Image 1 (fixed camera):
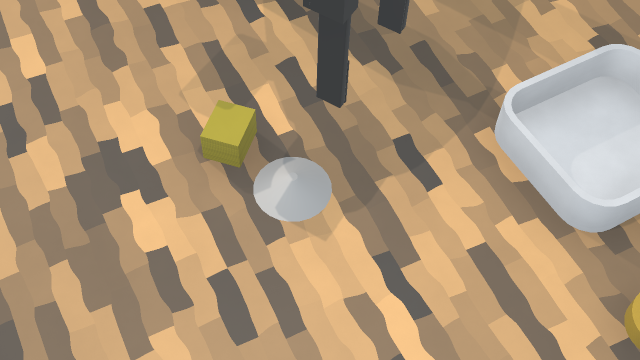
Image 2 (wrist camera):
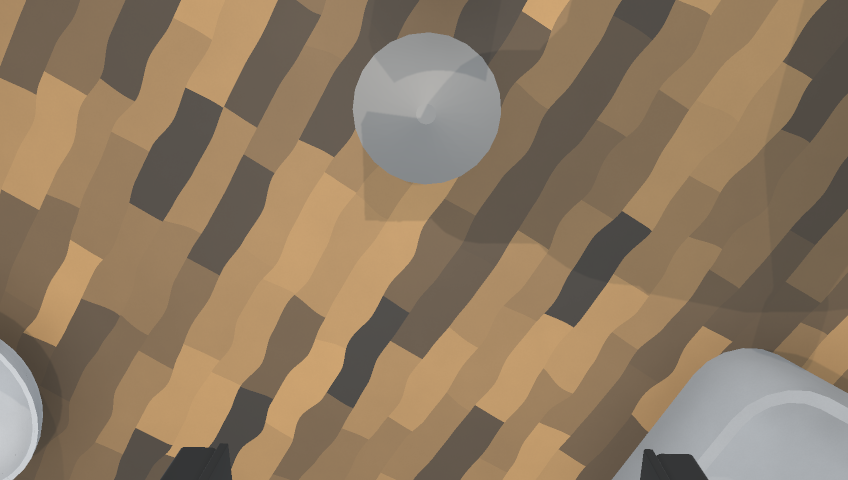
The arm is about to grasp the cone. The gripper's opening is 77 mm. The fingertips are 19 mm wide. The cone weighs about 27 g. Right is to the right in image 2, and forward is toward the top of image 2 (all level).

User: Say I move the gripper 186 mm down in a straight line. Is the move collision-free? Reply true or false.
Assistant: true
